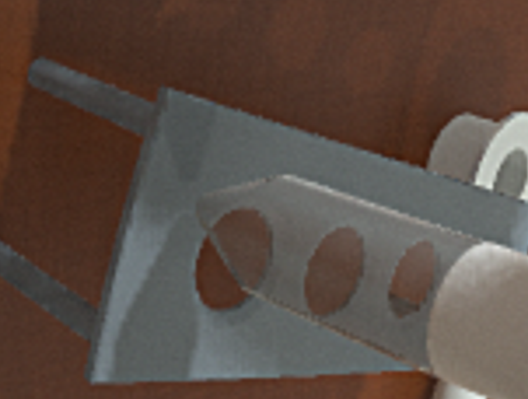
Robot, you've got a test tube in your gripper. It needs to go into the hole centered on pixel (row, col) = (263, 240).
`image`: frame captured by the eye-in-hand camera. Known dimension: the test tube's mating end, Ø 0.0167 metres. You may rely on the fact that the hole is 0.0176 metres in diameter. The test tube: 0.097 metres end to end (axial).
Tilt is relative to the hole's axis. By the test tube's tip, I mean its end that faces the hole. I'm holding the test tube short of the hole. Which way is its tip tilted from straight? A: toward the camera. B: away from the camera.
B
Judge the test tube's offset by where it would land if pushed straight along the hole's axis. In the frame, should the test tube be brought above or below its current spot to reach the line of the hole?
Below
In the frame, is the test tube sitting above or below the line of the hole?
Above
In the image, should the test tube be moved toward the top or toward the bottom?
Bottom
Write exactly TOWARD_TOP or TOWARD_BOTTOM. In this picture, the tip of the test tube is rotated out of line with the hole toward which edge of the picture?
TOWARD_BOTTOM
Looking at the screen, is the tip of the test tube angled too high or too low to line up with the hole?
Too low
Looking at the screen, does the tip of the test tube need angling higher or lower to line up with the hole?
Higher
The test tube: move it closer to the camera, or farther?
Farther
